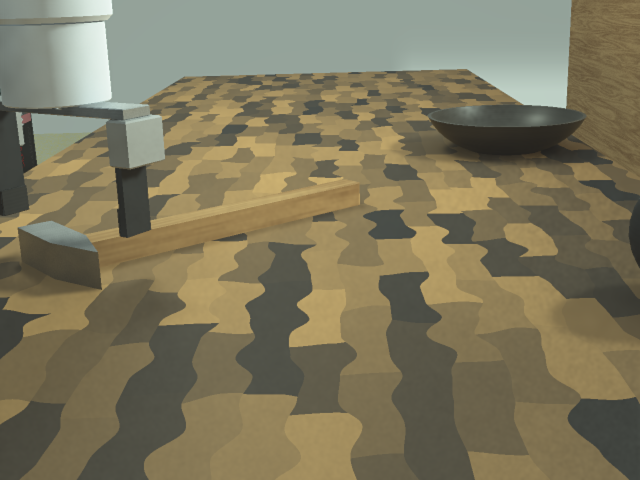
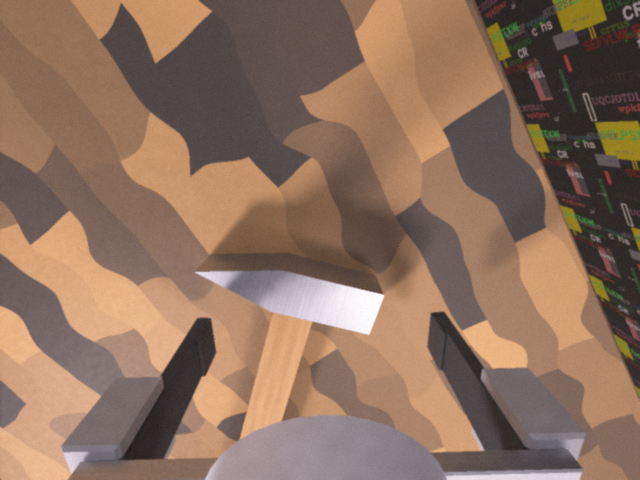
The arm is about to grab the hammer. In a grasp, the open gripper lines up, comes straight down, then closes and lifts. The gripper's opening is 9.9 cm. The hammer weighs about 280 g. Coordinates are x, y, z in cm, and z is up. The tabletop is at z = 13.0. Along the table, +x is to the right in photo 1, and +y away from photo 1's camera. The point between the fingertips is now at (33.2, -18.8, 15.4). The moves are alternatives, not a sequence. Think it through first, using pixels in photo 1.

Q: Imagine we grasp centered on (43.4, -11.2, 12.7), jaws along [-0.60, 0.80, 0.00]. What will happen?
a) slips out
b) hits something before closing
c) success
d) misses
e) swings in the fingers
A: Open fingertips: (216, 214) and (295, 242)
Their height above the table: -0.3 cm
Way in: a finger hits the table at (204, 212).
Answer: b

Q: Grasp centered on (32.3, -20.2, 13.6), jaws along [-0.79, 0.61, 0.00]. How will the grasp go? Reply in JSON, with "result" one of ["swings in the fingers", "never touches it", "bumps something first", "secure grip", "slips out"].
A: Open fingertips: (4, 245) and (107, 272)
Their height above the table: 0.6 cm
Way in: a finger hits the hammer at (91, 250).
Answer: {"result": "bumps something first"}

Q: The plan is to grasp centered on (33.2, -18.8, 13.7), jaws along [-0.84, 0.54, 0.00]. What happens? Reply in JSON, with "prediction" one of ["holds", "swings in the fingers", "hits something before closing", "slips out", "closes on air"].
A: Open fingertips: (20, 238) and (134, 260)
Their height above the table: 0.7 cm
Way in: clear.
The fingers overlap it by 1.4 cm from their tips.
Width at the pads: 5.3 cm
Once gripped, the pads press on it about 15° from head-on.
Weight: about 280 g
Center of mass: (88, 246), 1.1 cm horizontally from the middle of where it's gripped
The pads can hold that.
Answer: {"prediction": "holds"}

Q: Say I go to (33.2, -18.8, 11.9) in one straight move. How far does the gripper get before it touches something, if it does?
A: Path of the gripper's tip: (71, 222) to (77, 277)
Height above the table: 2.4 cm to -1.1 cm
After 2.5 cm, a finger hits the table at (9, 253).
Answer: About 2.5 cm

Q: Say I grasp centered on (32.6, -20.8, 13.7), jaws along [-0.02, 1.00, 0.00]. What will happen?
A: Open fingertips: (77, 237) and (30, 288)
Their height above the table: 0.7 cm
Way in: clear.
The fingers overlap it by 1.5 cm from their tips.
Width at the pads: 4.7 cm
Once gripped, the pads press on it about 30° from head-on.
Weight: about 280 g
Center of mass: (88, 246), 1.7 cm horizontally from the middle of where it's gripped
The pads can hold that.
Answer: It's held firmly, and lifts cleanly.

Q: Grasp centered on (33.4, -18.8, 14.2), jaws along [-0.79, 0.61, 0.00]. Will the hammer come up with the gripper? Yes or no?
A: Open fingertips: (28, 230) and (131, 255)
Their height above the table: 1.2 cm
Way in: clear.
The fingers overlap it by 1.0 cm from their tips.
Width at the pads: 5.0 cm
Once gripped, the pads press on it about 10° from head-on.
Weight: about 280 g
Center of mass: (88, 246), 1.0 cm horizontally from the middle of where it's gripped
The pads can hold that.
Answer: Yes
